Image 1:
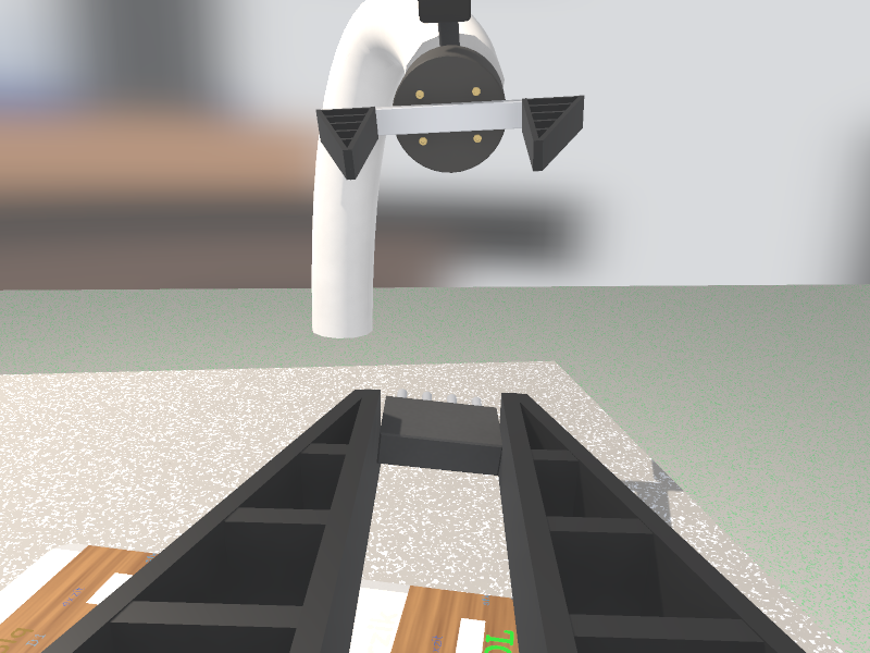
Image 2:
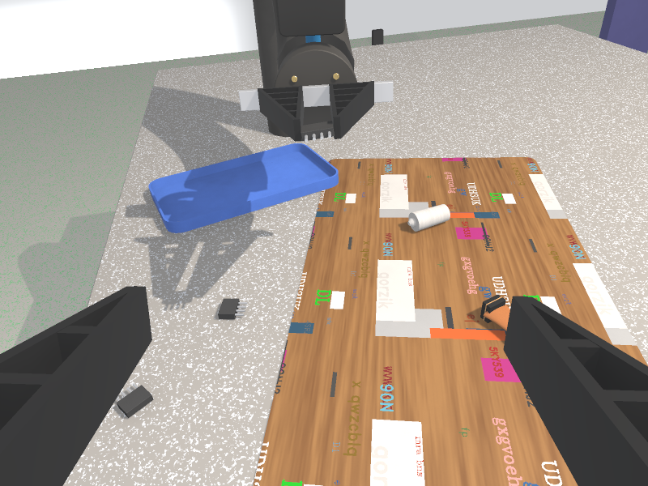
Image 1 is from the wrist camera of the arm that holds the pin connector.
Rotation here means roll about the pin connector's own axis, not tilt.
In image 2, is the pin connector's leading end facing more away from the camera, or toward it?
Toward

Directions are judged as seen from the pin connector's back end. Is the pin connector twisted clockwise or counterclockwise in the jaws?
Clockwise
